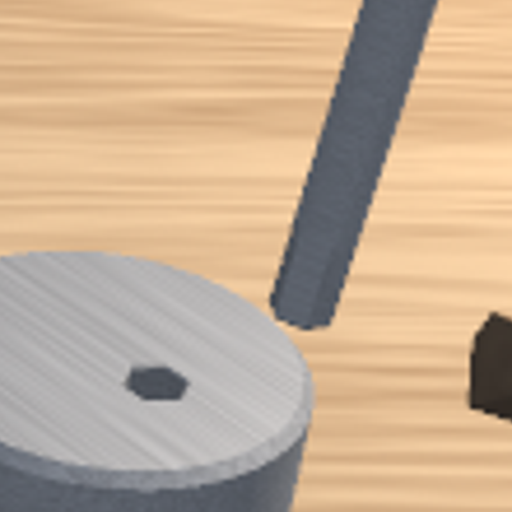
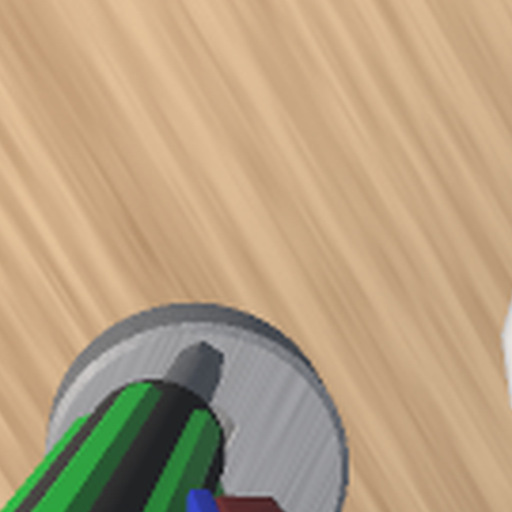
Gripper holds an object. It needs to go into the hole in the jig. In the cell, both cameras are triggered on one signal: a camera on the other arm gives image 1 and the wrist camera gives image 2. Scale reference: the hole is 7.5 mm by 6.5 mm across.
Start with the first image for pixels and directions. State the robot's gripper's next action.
Tilt the object's back end 6° left and 8° toward the camera, pivoting on its tip. Twist it 22° clockwise, as seen from its back end. Move the object 14.0 mm left and 0.8 mm away from the camera. Then guide it straight in.
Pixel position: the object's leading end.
(298, 317)
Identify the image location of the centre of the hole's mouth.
(155, 382)
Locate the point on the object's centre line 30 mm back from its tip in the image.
(380, 60)
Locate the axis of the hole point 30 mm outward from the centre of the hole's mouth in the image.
(195, 148)
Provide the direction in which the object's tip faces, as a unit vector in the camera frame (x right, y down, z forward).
[-0.18, 0.87, 0.46]
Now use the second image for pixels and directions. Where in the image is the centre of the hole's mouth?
(212, 429)
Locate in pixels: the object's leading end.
(201, 363)
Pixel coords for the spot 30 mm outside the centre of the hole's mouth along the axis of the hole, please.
(226, 490)
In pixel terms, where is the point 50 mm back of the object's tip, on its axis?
(160, 438)
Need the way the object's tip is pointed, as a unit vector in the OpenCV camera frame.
[0.22, -0.18, 0.96]
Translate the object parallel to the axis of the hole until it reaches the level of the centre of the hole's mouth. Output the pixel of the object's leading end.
(196, 344)
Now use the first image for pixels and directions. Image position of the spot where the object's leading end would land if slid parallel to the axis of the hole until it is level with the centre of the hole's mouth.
(278, 409)
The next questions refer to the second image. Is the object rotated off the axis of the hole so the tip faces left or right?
Right
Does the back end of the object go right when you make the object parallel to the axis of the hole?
Yes
